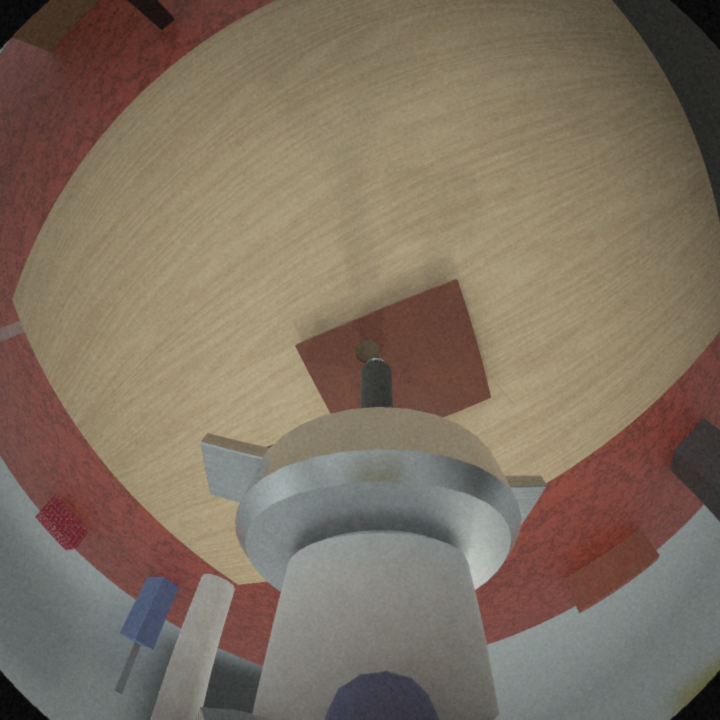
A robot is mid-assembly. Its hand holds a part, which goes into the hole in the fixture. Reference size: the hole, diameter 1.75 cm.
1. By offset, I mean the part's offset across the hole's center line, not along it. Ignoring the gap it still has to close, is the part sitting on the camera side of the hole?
No
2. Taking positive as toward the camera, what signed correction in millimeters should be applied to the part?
+8.5 mm
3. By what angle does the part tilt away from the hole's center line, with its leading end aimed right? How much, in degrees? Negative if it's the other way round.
+2
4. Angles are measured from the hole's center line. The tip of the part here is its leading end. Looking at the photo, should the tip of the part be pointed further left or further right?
It should be pointed further left.
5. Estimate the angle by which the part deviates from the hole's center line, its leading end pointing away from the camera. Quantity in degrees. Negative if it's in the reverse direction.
+2
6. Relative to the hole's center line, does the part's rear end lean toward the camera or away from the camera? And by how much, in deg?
2° toward
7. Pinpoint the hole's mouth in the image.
(368, 352)
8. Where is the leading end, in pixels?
(376, 368)
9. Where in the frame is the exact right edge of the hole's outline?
(380, 351)
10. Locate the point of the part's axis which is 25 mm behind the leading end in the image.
(376, 382)
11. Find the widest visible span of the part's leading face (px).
21
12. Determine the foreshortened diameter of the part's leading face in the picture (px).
20
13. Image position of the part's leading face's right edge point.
(386, 367)
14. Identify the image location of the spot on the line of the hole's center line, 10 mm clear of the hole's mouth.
(368, 356)
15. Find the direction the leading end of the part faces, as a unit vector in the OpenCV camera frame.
[0.05, -0.31, 0.95]
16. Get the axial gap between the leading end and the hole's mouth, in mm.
10.5
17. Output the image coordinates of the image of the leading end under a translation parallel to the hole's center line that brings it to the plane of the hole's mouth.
(375, 362)
